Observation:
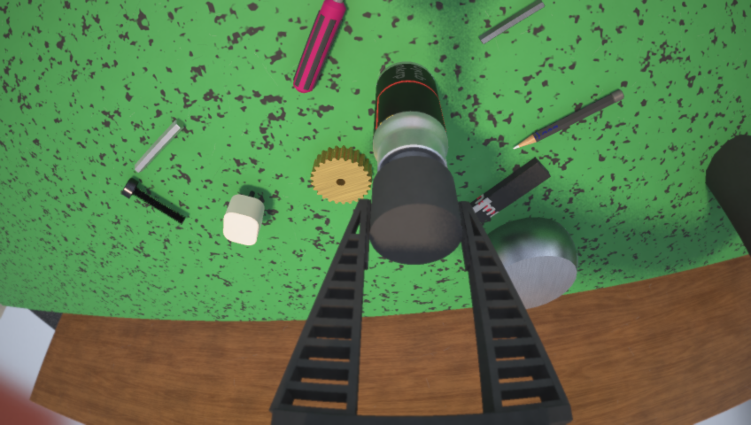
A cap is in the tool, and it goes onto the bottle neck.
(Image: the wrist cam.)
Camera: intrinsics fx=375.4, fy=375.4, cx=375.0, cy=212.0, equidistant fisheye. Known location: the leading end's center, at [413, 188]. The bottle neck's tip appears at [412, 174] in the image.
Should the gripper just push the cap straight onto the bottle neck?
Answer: Yes. It's lined up and straight, so push it straight on.
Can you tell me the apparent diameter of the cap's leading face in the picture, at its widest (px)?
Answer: 82
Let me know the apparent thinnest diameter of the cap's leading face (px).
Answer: 61
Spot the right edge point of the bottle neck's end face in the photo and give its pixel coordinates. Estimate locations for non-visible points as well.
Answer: [446, 172]
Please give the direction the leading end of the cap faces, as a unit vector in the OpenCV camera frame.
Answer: [0.03, -0.72, 0.69]
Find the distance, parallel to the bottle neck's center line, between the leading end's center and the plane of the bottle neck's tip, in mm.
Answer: 10 mm
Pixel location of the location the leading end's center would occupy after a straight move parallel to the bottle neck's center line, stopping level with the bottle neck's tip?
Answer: [412, 174]
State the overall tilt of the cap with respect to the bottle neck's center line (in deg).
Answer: 0.2
